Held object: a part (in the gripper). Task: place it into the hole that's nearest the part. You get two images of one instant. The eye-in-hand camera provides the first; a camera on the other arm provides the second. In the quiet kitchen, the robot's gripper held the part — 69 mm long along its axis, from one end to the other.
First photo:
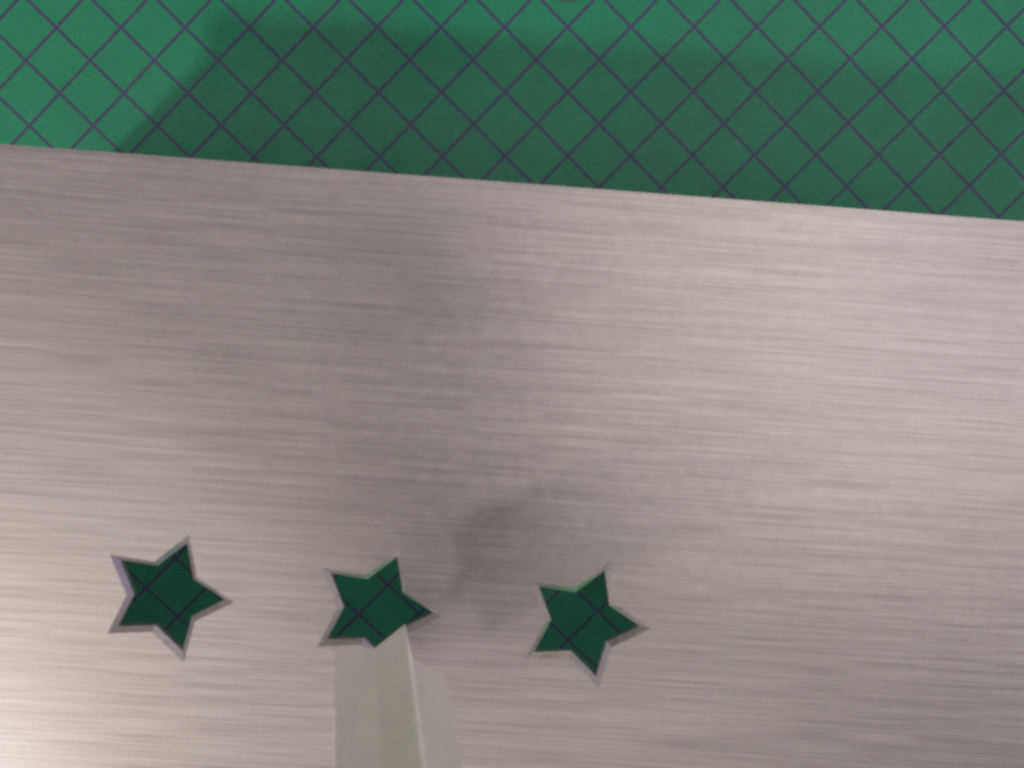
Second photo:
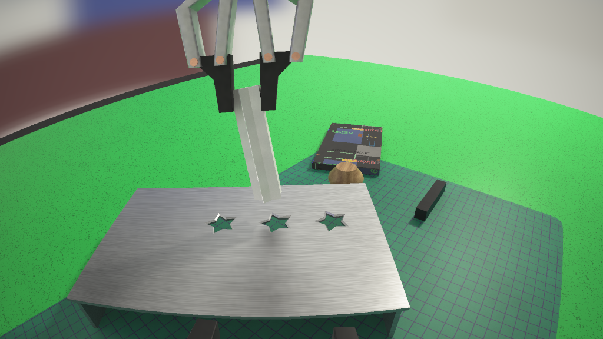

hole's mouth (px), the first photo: [375, 610]
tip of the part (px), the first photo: [384, 676]
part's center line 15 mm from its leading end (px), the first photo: [388, 735]
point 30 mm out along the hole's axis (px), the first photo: [352, 679]
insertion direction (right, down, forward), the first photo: [-0.02, -0.11, 0.99]
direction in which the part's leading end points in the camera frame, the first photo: [-0.16, -0.30, 0.94]
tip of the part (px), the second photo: [269, 197]
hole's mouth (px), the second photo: [276, 222]
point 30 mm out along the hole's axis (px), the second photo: [273, 181]
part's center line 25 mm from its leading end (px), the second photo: [261, 159]
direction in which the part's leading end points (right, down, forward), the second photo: [0.18, 0.94, 0.29]
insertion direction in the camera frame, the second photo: [0.02, 0.88, 0.47]
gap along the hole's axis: 15.8 mm
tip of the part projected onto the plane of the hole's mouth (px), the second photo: [271, 217]
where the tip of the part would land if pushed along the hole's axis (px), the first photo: [393, 640]
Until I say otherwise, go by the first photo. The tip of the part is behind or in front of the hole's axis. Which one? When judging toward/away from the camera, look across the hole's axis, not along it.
behind
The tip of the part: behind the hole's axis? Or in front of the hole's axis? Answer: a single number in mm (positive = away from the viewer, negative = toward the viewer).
+4.2
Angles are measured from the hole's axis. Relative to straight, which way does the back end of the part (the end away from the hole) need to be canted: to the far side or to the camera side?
Camera side
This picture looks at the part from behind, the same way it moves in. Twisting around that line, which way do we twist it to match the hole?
Clockwise.
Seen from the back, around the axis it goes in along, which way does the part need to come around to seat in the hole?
Clockwise
